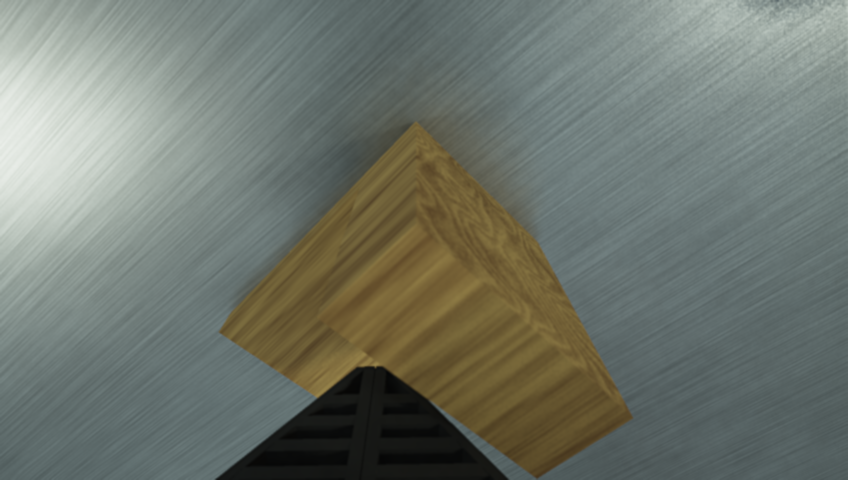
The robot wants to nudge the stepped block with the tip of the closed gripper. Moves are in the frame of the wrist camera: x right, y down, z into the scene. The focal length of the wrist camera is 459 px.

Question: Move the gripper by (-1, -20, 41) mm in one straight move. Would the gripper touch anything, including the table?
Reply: Yes

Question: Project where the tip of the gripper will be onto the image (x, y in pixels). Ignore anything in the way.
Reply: (387, 282)

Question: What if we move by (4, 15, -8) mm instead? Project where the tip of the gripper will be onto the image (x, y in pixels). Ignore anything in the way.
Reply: (392, 460)

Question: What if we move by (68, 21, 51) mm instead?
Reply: (588, 397)

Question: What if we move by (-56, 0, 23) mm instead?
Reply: (187, 357)

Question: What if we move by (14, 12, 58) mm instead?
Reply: (431, 365)

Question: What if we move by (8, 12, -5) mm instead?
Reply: (411, 442)

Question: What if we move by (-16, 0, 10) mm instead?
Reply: (316, 370)

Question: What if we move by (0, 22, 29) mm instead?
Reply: (386, 427)

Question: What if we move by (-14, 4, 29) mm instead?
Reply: (339, 365)
